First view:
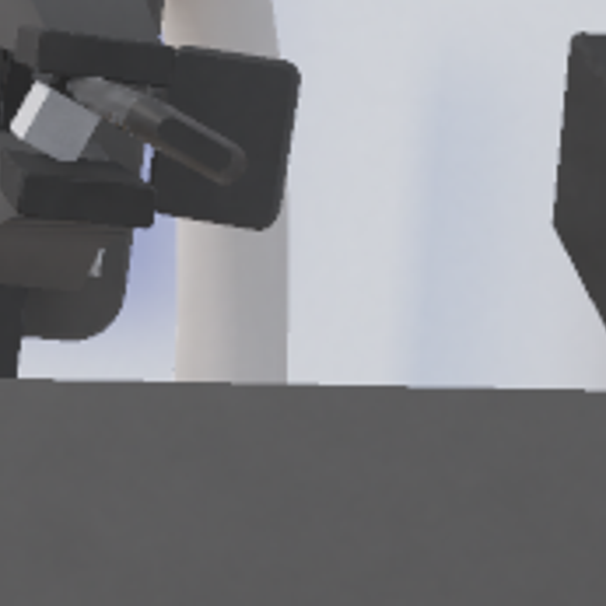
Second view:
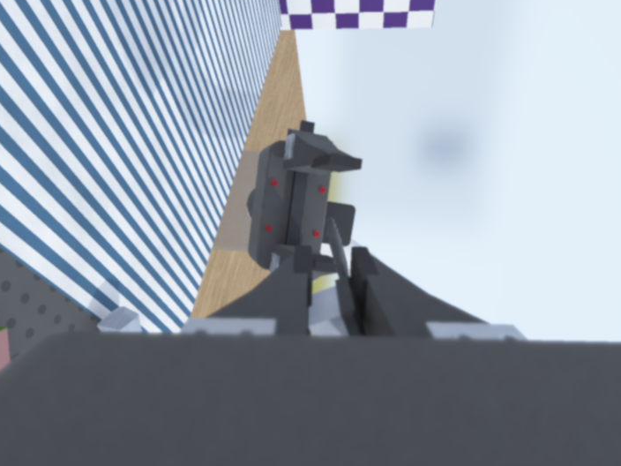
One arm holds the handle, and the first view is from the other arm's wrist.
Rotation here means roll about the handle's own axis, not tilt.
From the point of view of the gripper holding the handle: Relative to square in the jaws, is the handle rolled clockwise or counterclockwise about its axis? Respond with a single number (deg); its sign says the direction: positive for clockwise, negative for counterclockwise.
-23

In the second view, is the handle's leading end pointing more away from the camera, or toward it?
Away
